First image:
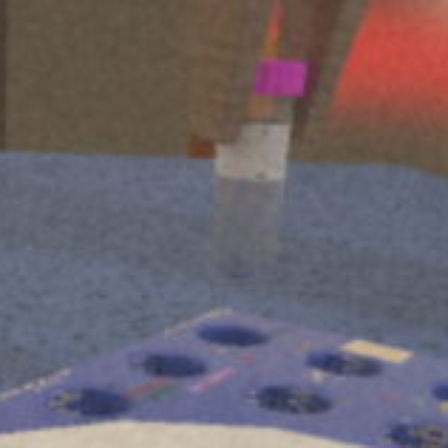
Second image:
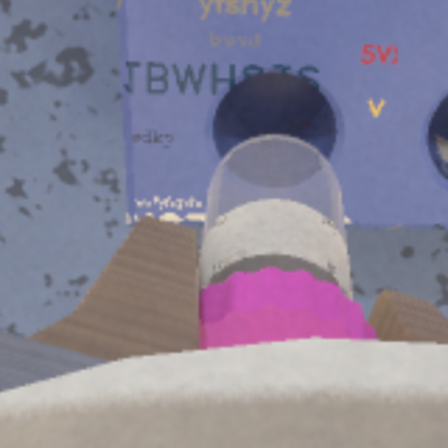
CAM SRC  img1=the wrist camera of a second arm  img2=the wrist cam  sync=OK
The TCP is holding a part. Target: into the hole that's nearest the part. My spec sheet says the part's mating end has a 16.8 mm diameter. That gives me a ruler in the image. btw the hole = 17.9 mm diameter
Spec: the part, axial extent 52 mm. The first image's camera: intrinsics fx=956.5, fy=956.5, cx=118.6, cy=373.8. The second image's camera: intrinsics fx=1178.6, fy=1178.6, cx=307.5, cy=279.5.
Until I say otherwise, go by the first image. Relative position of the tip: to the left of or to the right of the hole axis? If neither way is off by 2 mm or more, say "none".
none
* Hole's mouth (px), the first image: (231, 334)
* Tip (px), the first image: (238, 277)
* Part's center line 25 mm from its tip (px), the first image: (249, 177)
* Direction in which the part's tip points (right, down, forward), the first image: [-0.06, 0.94, 0.34]
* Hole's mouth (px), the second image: (274, 134)
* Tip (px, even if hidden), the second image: (275, 174)
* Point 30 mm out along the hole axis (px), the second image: (273, 226)
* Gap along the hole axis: 15.4 mm
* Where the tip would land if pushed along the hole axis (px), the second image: (275, 131)
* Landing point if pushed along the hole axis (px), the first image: (232, 334)
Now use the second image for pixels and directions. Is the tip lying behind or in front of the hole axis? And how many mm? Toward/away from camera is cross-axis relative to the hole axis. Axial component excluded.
0.4 mm in front
